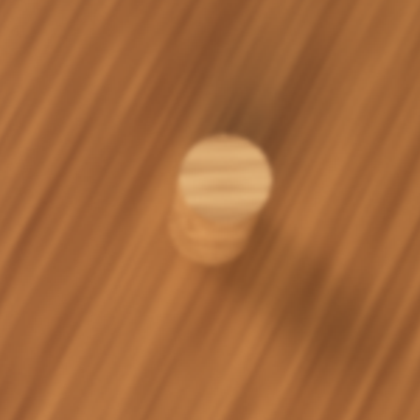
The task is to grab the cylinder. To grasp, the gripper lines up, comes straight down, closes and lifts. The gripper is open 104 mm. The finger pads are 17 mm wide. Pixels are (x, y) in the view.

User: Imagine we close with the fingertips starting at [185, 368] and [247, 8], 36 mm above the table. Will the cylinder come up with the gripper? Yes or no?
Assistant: Yes
